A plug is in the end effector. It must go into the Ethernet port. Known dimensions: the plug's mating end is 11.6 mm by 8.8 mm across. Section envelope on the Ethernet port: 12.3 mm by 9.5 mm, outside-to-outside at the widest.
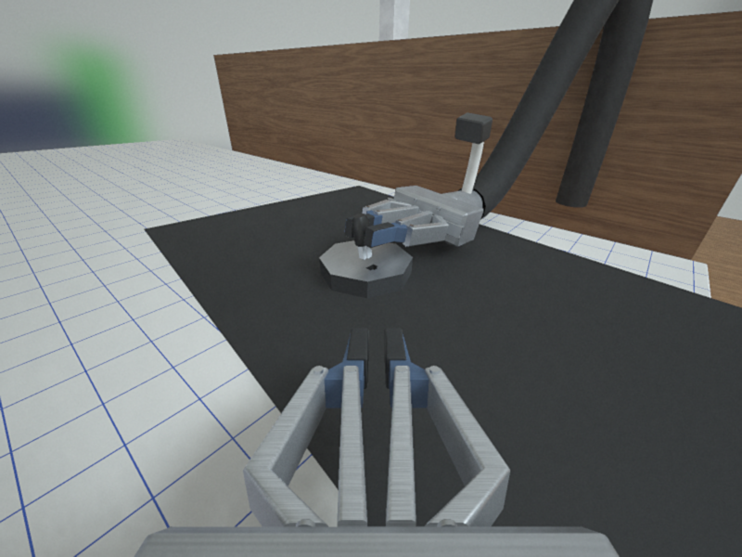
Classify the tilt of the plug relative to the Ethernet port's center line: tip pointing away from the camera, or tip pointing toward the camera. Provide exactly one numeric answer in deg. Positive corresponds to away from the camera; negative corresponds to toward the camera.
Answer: 1

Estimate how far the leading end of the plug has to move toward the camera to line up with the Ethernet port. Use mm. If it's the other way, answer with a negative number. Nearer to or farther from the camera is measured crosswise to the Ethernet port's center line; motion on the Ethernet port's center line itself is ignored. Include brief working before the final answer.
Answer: Tip at (365, 256), Ethernet port at (371, 267)
Gap along the axis ≈ 11.1 mm
Pushed straight in, it lands at (365, 266)
Its miss has a component of 1.1 px away from the camera
Scale that way ≈ 0.46 px/mm
Offset = 1.1 / 0.46 = 2.4 mm
Final answer: 2.4

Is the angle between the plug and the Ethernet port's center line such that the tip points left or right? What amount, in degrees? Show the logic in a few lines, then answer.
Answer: Tip at (365, 256)
30 mm back along its center line: (361, 229)
If it were straight, that would be at (365, 228)
The difference has a component of 4.5 px left
At about 1.03 px/mm, that's 4.5 / 1.03 = 4.4 mm
Its tail end leans asin(4.4 / 30) = 8° that way, so its tip points right
Final answer: right, 8°
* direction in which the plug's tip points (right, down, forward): [0.12, 0.84, 0.53]
